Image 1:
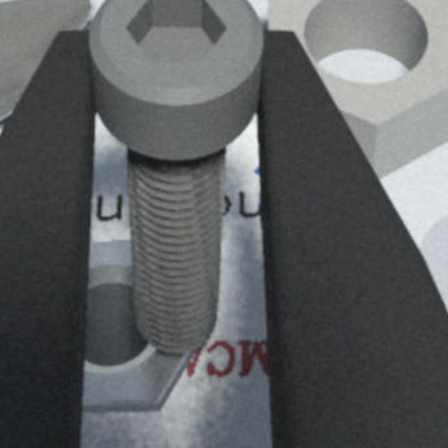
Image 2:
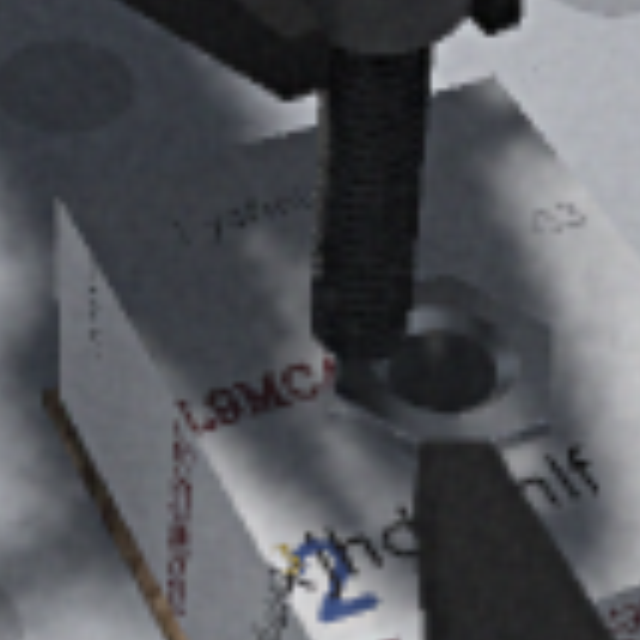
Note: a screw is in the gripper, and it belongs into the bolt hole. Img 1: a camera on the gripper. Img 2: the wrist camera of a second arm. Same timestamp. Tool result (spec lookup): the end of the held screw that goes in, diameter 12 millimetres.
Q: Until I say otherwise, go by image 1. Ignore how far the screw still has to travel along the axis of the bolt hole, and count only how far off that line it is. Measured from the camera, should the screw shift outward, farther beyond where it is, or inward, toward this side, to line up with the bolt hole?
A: Outward
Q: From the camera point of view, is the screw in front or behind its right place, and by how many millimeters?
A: In front, 5 mm
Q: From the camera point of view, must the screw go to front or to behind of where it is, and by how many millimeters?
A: To behind, 5 mm
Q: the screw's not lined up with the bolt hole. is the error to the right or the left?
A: to the right
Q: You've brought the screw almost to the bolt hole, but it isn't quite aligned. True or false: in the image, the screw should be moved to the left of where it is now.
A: True
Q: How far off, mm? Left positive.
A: -10 mm
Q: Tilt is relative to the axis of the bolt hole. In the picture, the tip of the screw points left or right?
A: left
